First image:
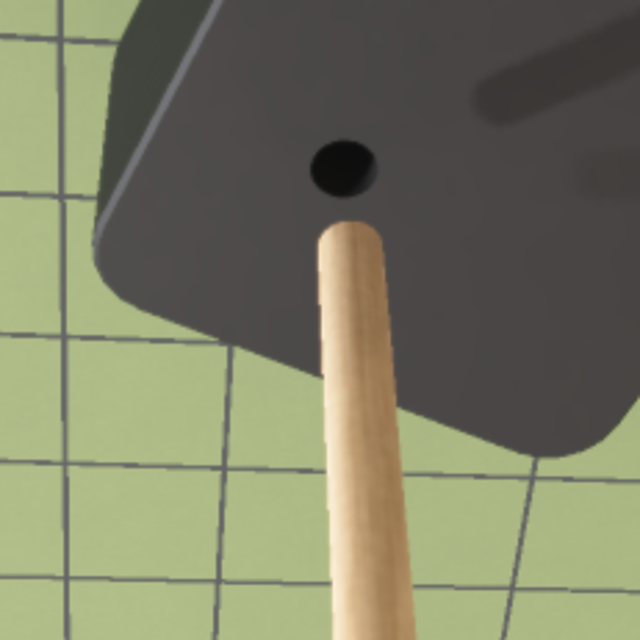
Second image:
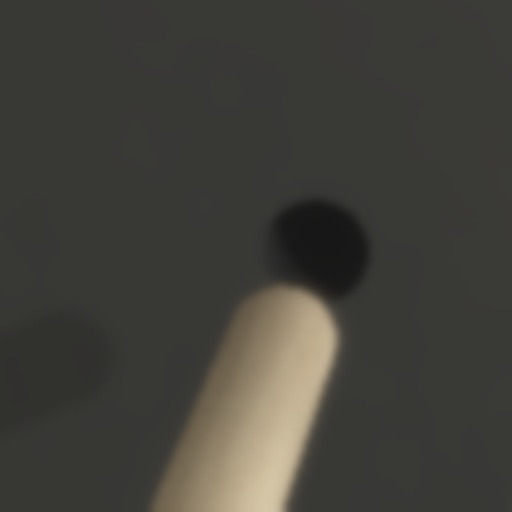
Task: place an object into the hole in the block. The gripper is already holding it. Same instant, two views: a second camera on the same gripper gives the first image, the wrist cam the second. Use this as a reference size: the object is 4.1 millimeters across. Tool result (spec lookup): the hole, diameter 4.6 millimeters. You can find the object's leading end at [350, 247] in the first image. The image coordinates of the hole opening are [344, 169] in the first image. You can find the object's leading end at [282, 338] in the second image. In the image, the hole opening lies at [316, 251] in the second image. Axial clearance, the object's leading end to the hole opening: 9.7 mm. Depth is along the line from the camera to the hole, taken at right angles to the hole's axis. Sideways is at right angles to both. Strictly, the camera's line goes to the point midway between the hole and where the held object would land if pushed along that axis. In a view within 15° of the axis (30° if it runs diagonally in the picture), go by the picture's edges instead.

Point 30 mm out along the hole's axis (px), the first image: [364, 453]
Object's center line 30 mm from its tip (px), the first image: [371, 572]
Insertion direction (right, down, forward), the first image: [-0.08, -0.61, 0.79]
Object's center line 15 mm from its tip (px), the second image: [221, 497]
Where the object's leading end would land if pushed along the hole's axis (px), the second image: [315, 254]
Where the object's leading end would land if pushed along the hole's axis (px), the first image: [344, 167]
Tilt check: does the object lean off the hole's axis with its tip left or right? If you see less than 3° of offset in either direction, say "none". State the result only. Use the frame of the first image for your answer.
none
